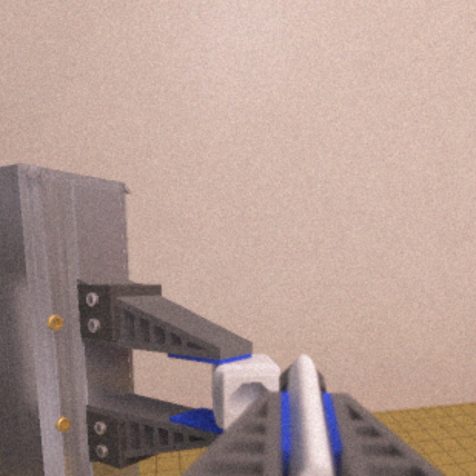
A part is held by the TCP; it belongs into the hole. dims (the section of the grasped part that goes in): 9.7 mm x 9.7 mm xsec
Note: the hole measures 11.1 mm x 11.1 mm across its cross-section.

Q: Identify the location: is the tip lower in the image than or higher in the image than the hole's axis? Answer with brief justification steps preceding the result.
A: Tip at (300, 383), hole at (251, 403)
Gap along the axis ≈ 22.2 mm
Pushed straight in, it lands at (281, 365)
Its miss has a component of 36.7 px toward the top of the picture
Scale that way ≈ 3.72 px/mm
Offset = 36.7 / 3.72 = 9.9 mm
Final answer: Higher
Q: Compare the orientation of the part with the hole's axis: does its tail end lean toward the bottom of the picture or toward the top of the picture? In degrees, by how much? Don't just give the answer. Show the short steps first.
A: Tip at (300, 383)
30 mm back along its center line: (307, 454)
If it were straight, that would be at (343, 424)
The difference has a component of 29.2 px toward the bottom of the picture
At about 5.88 px/mm, that's 29.2 / 5.88 = 5.0 mm
Its tail end leans asin(5.0 / 30) = 10° that way, so its tip points toward the top of the picture
Final answer: Down, 10 deg
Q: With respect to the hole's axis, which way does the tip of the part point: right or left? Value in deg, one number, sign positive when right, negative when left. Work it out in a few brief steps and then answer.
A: Tip at (300, 383)
30 mm back along its center line: (307, 454)
If it were straight, that would be at (343, 424)
The difference has a component of 33.6 px left
At about 5.98 px/mm, that's 33.6 / 5.98 = 5.6 mm
Its tail end leans asin(5.6 / 30) = 11° that way, so its tip points right
Final answer: +11
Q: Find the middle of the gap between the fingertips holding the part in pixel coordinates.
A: (303, 427)
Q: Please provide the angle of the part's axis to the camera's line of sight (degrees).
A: 23 deg
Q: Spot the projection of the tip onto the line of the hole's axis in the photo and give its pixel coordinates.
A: (265, 429)
